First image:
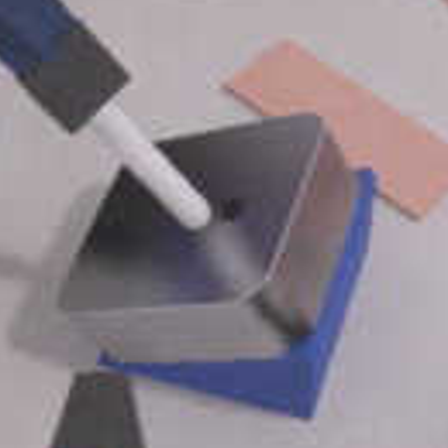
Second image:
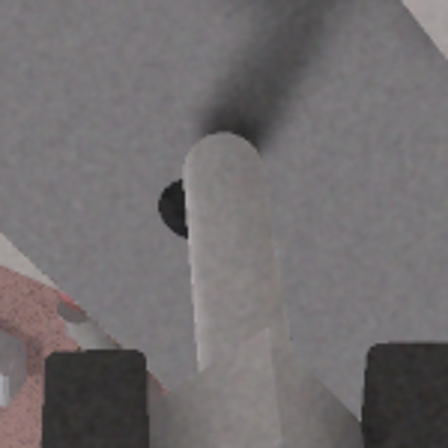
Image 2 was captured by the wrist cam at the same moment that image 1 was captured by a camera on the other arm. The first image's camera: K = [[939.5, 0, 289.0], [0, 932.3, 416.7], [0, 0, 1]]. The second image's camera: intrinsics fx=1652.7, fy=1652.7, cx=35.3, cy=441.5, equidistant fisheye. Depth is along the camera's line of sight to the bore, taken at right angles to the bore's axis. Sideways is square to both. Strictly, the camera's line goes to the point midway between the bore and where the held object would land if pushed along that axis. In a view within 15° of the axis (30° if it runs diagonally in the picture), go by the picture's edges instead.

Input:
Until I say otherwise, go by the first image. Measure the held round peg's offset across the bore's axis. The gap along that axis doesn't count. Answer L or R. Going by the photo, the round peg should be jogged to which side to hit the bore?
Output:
R

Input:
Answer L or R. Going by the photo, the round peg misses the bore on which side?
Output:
L

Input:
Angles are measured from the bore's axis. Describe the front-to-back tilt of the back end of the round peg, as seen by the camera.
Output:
Leaning away from the camera

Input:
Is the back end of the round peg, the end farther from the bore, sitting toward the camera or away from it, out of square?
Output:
Away from it

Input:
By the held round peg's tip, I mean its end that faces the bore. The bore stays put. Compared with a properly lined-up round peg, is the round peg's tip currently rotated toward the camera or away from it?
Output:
The tip is rotated 11.7° toward the camera.

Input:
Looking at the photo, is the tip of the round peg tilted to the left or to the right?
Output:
To the right.

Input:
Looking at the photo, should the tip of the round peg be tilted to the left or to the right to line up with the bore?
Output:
To the left.

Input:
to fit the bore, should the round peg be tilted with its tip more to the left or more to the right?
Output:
left
